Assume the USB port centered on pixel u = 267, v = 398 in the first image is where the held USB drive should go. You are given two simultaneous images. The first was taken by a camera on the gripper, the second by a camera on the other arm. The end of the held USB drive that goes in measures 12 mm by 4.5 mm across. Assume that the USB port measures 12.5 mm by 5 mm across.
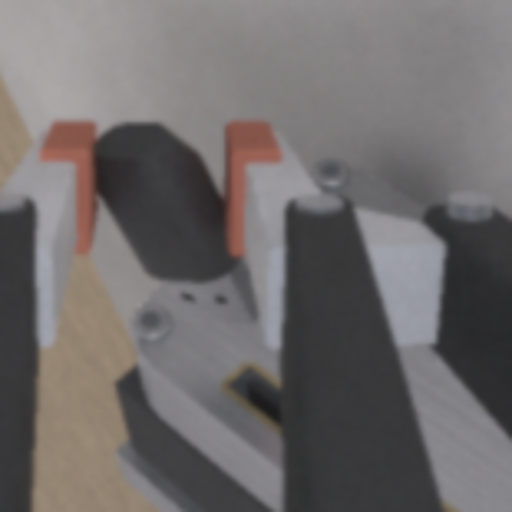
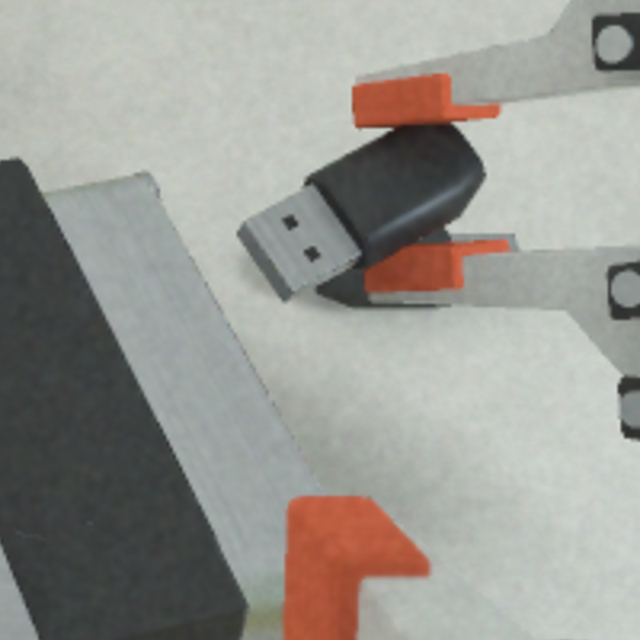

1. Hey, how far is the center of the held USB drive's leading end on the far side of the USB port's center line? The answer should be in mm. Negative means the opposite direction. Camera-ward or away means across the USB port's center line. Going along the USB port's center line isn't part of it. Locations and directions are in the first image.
7.5
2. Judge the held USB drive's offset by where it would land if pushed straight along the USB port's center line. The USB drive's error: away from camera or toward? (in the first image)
Away from the camera.
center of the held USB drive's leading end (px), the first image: (223, 310)
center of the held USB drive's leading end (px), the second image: (263, 263)
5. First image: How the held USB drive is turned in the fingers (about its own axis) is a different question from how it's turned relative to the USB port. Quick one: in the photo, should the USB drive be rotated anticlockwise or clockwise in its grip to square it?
It should be rotated anticlockwise in its grip.
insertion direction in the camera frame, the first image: [0.13, 0.78, 0.61]
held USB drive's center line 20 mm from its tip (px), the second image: (380, 198)
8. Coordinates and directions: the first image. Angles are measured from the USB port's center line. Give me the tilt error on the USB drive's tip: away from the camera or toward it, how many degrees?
Toward the camera, 5°
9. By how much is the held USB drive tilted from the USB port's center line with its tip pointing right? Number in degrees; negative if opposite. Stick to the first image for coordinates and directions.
15
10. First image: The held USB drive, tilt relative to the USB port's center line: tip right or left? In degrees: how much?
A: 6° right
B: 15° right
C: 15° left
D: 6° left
B
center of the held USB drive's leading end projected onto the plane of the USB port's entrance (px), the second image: (173, 281)
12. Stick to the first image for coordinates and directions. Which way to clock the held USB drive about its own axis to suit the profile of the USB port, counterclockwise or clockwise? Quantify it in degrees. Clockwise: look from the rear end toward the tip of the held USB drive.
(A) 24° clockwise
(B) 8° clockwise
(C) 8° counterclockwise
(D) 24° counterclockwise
A
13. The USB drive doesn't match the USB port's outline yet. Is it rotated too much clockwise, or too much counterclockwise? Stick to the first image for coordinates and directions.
It's rotated too much counterclockwise.
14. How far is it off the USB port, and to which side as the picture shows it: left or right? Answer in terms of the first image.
5.2 mm to the left
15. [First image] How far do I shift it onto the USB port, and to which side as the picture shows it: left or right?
5.2 mm to the right
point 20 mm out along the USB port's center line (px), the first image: (262, 320)
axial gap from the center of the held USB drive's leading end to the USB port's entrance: 13.0 mm
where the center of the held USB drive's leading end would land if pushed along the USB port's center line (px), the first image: (229, 361)
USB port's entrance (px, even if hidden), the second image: (199, 322)
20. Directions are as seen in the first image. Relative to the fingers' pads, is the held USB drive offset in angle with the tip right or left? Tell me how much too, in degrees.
right, 22°
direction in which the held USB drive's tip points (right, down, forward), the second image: [-0.86, 0.45, -0.23]
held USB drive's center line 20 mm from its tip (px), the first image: (172, 217)
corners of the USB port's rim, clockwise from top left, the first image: (226, 385), (249, 365), (310, 411), (287, 433)
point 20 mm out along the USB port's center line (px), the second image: (339, 292)
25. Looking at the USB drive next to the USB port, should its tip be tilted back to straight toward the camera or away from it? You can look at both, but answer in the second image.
Its tip should be tilted back away from the camera.
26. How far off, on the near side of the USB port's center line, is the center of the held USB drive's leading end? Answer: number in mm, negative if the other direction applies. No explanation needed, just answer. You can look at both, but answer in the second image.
-6.9
